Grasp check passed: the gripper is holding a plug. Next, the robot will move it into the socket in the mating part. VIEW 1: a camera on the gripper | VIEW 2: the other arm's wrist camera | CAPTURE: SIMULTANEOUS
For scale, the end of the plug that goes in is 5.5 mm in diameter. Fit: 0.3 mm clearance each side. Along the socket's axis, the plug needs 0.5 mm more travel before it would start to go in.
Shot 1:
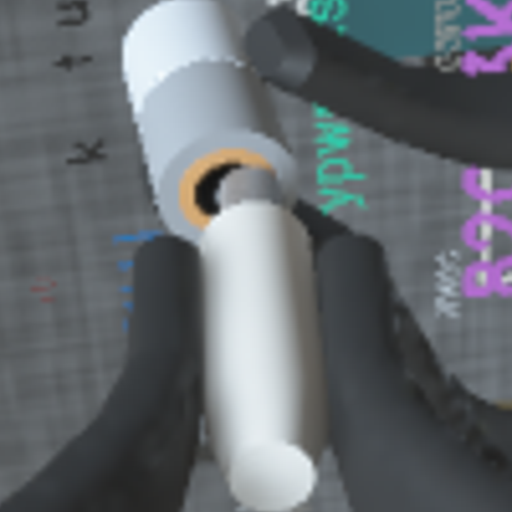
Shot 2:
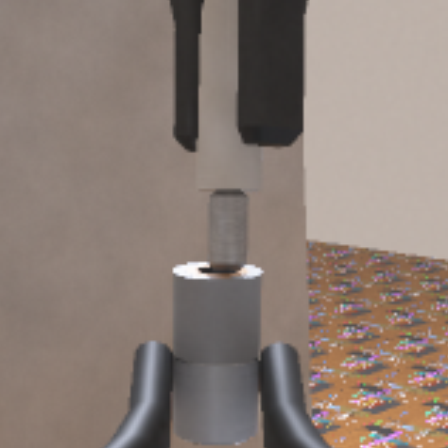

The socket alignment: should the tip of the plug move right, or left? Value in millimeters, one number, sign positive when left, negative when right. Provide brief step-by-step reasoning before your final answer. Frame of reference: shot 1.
Tip at (250, 189), socket at (228, 191)
Gap along the axis ≈ 0.5 mm
Pushed straight in, it lands at (249, 186)
Its miss has a component of 21.3 px right
Scale that way ≈ 11.58 px/mm
Offset = 21.3 / 11.58 = 1.8 mm
Final answer: 1.8

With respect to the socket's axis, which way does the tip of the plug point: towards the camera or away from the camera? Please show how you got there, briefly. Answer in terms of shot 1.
If it were straight, the plug would be seen about 36° from end-on
It's seen about 27° from end-on
Its back end leans 36 - 27 = 9° towards the camera, so its tip points away from the camera
Final answer: Away
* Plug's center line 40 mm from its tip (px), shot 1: (269, 450)
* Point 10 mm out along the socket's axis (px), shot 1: (248, 258)
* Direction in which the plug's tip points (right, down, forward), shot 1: [-0.02, -0.52, 0.85]
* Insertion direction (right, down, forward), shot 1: [-0.16, -0.62, 0.77]
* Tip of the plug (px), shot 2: (227, 269)
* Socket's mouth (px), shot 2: (217, 270)
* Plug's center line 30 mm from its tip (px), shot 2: (232, 57)
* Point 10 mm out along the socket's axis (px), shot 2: (218, 200)
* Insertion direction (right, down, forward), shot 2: [-0.01, 0.95, 0.31]
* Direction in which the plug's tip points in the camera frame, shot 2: [-0.03, 0.99, 0.13]
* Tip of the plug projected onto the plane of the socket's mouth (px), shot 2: (227, 272)
